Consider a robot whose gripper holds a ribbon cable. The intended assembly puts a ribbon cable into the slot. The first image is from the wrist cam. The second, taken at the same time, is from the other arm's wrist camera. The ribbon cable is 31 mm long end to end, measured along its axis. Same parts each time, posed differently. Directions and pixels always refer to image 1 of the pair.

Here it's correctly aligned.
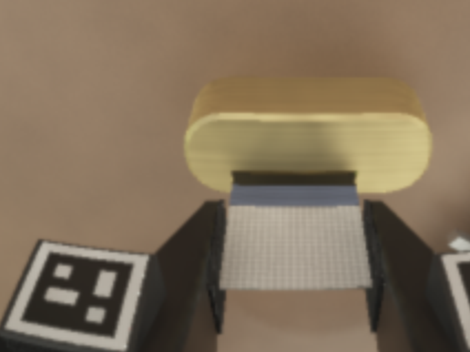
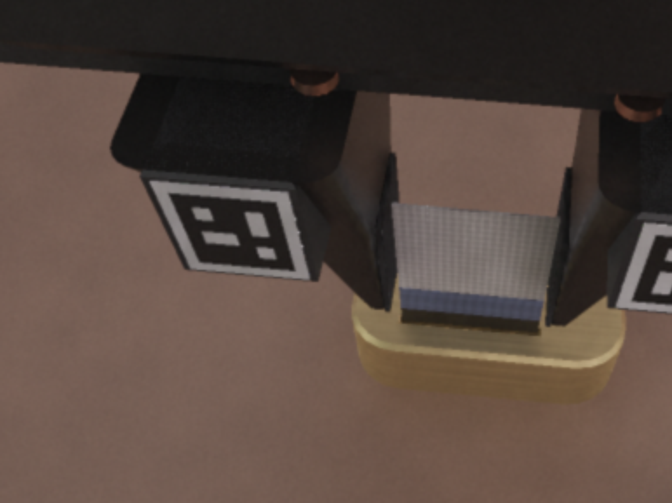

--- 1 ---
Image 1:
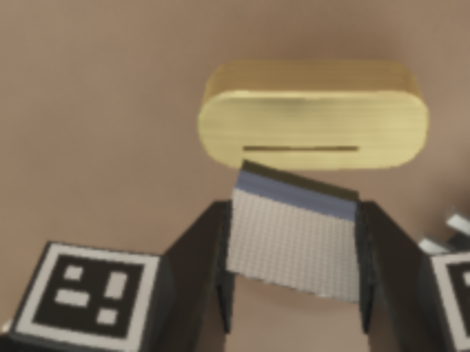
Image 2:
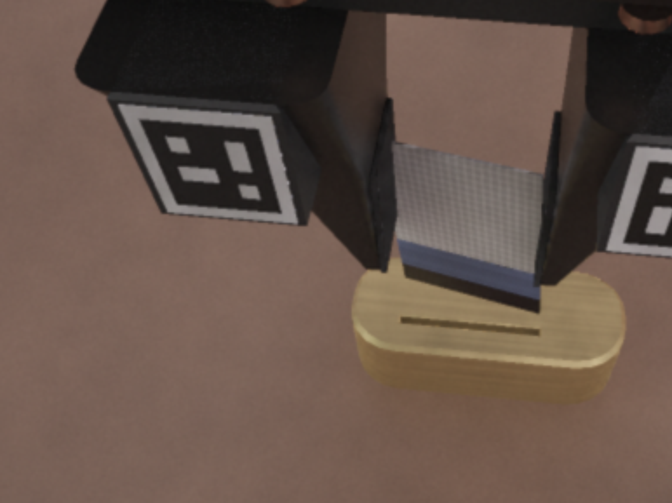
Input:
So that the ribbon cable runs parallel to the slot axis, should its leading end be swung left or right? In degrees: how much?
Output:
left, 6°
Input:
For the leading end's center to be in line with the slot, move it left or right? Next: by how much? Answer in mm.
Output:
0.0 mm
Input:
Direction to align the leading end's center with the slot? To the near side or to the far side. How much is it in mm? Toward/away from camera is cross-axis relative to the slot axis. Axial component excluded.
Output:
far side, 0.1 mm
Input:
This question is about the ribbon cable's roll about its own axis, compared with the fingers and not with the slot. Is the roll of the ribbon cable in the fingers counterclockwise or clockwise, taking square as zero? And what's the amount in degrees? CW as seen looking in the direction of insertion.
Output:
clockwise, 17°

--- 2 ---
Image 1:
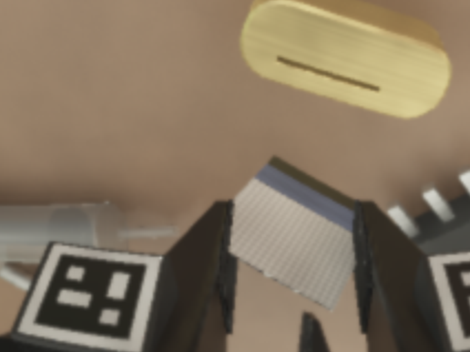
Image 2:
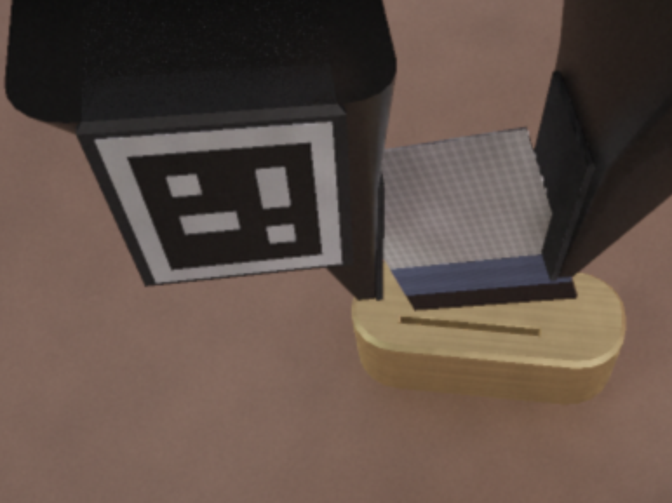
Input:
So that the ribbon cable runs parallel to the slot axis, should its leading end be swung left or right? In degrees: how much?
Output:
left, 18°
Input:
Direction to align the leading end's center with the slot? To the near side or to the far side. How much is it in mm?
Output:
near side, 13.1 mm
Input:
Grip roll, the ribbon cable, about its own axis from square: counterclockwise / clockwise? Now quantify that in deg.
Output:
clockwise, 22°

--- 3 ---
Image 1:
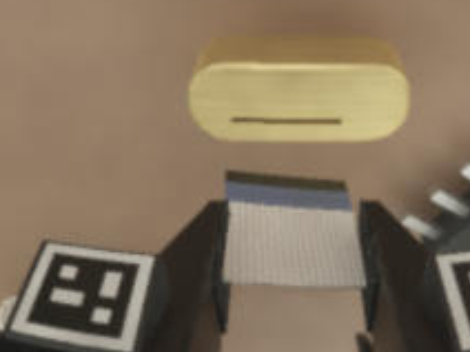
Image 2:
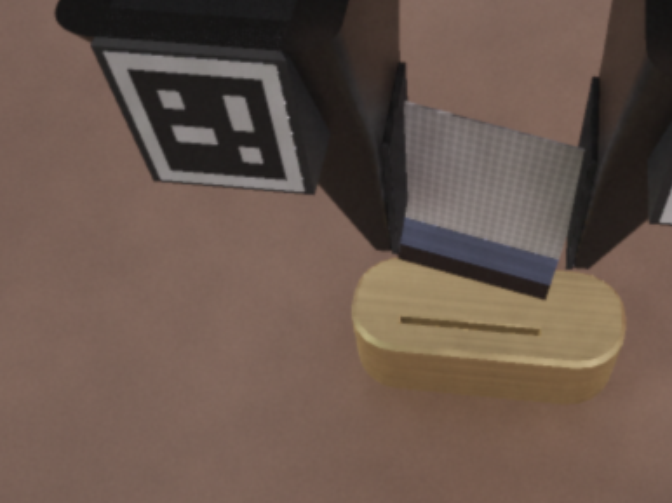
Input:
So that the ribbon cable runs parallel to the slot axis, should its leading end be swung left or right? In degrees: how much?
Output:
right, 4°
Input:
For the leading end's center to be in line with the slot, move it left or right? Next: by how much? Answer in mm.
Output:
left, 0.1 mm
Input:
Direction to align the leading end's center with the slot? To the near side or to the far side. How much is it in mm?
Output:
near side, 2.4 mm
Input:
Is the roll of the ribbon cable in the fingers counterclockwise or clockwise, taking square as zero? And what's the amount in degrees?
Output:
clockwise, 10°

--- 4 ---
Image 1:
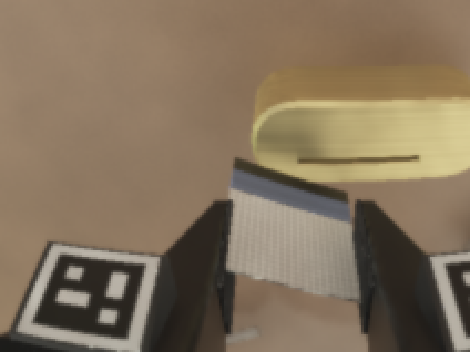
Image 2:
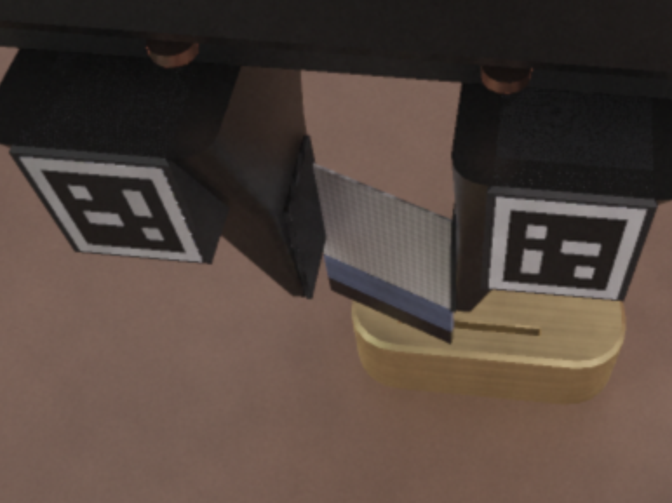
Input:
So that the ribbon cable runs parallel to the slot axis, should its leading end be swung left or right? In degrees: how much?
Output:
0°
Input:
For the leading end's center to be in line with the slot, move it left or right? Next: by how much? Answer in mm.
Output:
right, 14.5 mm
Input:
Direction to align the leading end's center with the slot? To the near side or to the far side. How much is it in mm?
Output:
near side, 0.3 mm
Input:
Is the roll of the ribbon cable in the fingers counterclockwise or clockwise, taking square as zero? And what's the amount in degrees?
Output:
clockwise, 22°

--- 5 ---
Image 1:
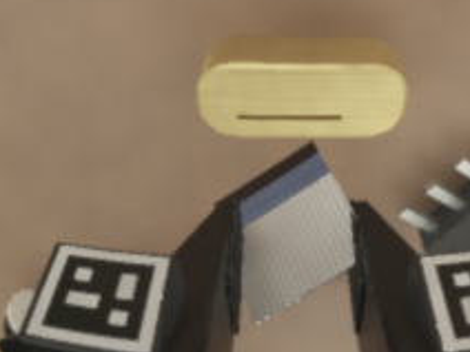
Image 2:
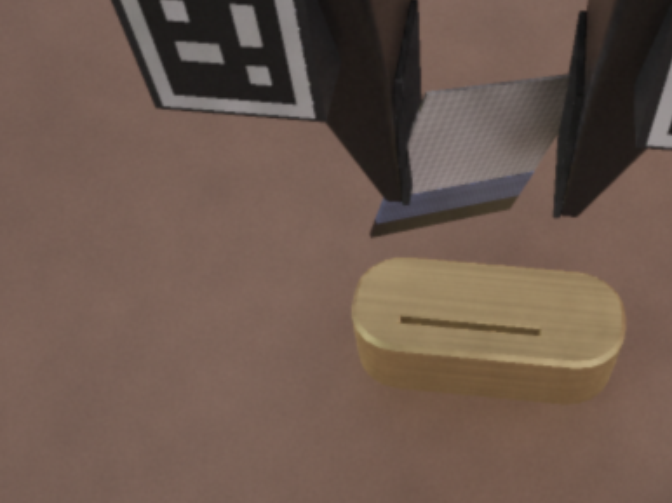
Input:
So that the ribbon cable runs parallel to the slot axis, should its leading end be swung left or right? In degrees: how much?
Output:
right, 18°
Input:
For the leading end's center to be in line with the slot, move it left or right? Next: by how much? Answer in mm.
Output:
right, 5.5 mm
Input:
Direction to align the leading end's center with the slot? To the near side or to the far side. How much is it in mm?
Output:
far side, 2.6 mm
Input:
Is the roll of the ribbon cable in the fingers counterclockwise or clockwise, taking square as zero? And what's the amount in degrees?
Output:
counterclockwise, 31°
